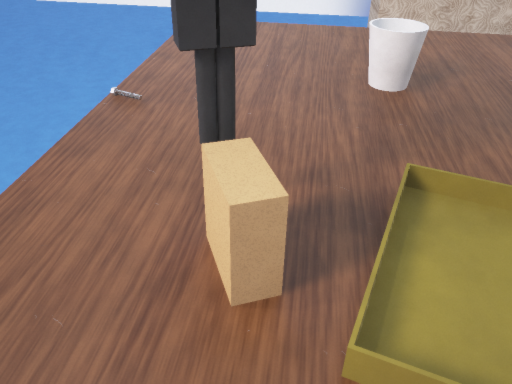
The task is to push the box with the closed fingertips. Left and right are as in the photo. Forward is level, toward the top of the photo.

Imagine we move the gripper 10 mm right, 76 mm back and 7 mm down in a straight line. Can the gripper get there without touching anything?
No.
